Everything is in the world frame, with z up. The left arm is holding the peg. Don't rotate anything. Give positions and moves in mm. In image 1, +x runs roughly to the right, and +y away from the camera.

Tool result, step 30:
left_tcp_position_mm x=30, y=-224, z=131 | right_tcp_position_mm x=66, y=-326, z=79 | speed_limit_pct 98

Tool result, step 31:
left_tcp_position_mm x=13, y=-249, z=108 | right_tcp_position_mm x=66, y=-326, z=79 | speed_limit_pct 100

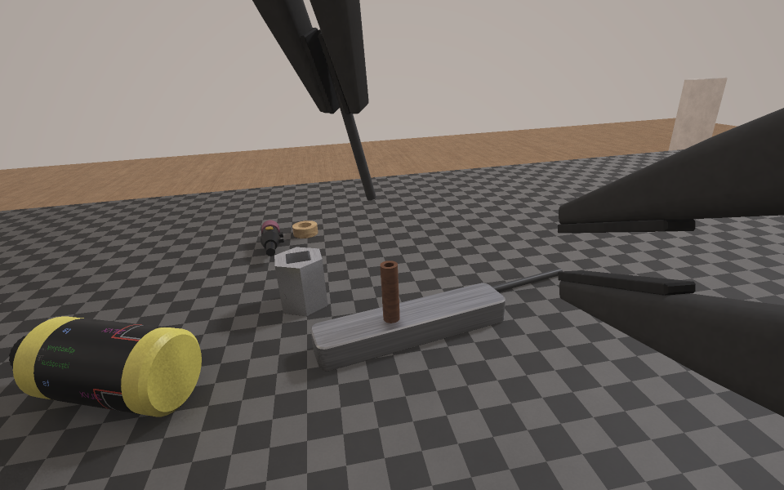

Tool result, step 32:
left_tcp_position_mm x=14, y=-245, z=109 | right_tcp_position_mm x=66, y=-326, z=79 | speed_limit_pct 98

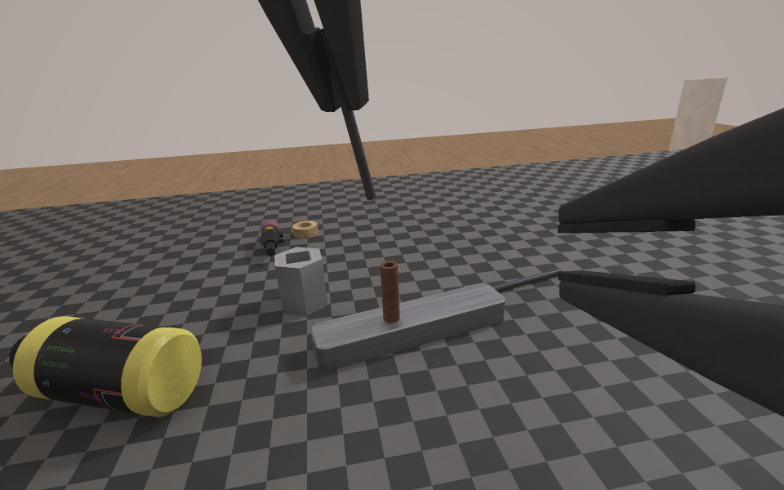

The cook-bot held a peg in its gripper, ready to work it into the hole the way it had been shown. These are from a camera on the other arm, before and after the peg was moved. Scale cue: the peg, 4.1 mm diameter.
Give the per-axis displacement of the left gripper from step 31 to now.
x=1, y=4, z=1
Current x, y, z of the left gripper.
x=14, y=-245, z=109
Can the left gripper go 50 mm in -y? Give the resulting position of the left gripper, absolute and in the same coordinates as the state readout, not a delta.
x=14, y=-295, z=109
